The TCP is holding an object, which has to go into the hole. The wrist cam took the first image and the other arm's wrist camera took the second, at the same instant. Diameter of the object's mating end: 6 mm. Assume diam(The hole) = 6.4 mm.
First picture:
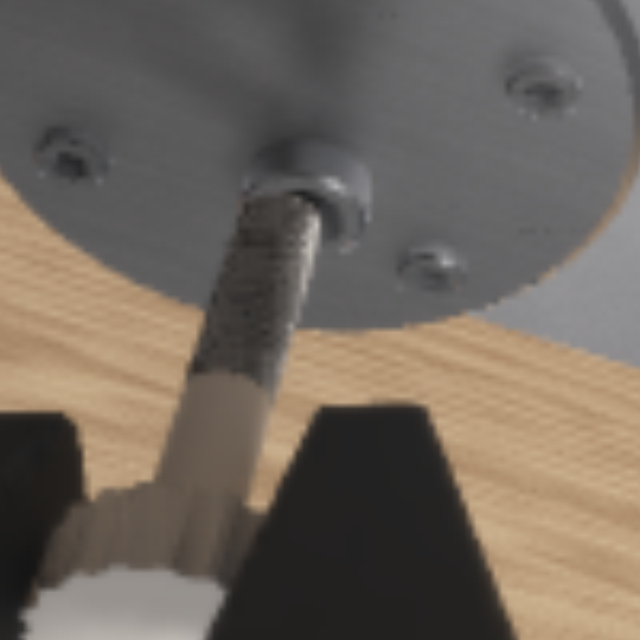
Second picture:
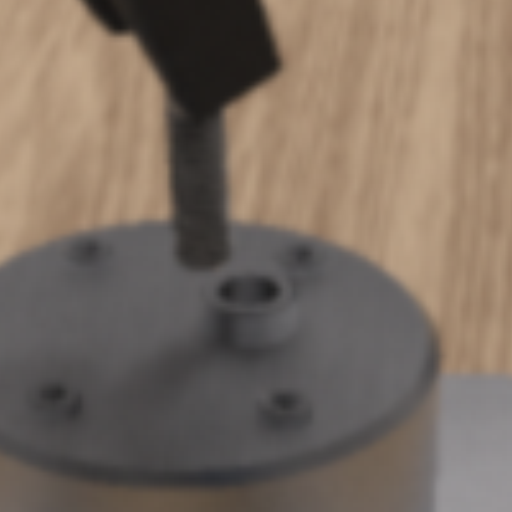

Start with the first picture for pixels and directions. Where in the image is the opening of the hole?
(301, 219)
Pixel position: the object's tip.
(280, 220)
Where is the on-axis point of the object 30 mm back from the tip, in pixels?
(179, 565)
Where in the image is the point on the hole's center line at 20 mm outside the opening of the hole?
(251, 428)
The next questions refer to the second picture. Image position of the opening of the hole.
(248, 290)
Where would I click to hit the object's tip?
(204, 257)
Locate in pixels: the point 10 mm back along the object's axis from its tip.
(198, 169)
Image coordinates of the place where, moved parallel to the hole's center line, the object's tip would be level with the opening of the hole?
(204, 300)
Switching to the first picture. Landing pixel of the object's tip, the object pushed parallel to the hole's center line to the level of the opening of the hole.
(292, 174)
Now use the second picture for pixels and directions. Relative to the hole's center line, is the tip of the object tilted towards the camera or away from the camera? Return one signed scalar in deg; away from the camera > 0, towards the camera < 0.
2
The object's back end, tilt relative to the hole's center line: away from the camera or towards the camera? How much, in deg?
towards, 2°
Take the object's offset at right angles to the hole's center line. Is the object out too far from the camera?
No
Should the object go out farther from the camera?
Yes
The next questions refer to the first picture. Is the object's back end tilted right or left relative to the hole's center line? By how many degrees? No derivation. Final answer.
left, 1°
